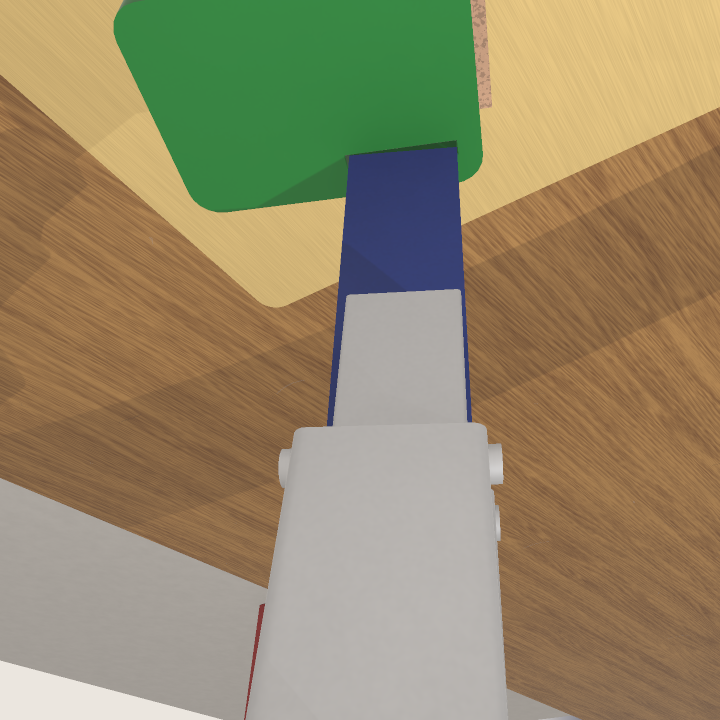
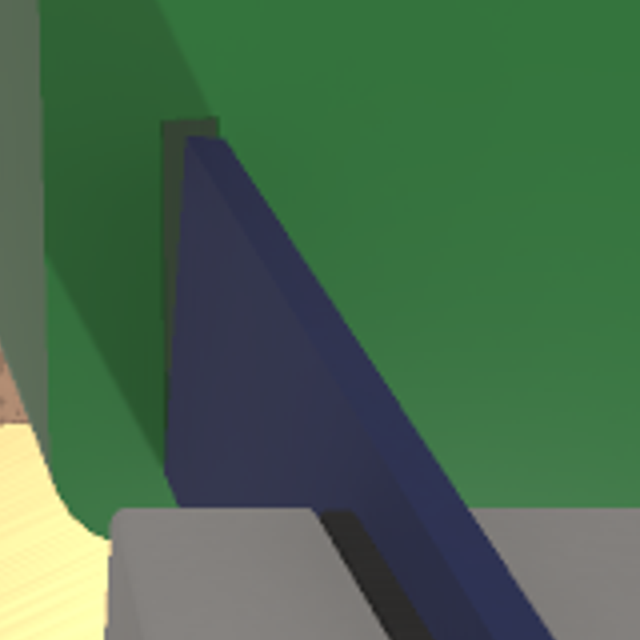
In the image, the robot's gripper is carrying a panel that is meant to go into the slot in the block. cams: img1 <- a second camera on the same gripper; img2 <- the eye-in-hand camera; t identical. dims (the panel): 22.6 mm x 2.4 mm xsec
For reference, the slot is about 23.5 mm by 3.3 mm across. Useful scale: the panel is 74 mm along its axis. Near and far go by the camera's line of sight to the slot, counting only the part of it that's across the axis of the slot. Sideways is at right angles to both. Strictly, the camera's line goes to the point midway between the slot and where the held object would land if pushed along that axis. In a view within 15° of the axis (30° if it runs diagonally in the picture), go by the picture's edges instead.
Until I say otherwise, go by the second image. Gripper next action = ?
Roll the panel 3.9° anticlockwise, as seen from its back end. Then slide it straight in.
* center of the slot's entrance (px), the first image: x=400, y=155
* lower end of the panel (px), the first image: x=403, y=155
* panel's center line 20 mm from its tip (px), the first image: x=402, y=220
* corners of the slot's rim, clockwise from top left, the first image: x=345, y=156, x=456, y=140, x=457, y=153, x=348, y=168
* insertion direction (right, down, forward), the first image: [0.05, -0.79, 0.61]
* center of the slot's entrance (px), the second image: x=191, y=299
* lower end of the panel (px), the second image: x=192, y=307
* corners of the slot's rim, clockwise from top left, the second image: x=164, y=123, x=216, y=119, x=218, y=469, x=167, y=473
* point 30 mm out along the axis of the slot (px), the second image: x=299, y=480
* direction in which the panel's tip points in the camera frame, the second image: [0.02, -0.31, 0.95]
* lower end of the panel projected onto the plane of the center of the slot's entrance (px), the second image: x=192, y=306
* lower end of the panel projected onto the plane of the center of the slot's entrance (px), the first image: x=403, y=154
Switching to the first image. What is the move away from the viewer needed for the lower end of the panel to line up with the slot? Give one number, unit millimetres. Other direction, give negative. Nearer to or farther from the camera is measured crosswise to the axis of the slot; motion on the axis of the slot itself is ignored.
0
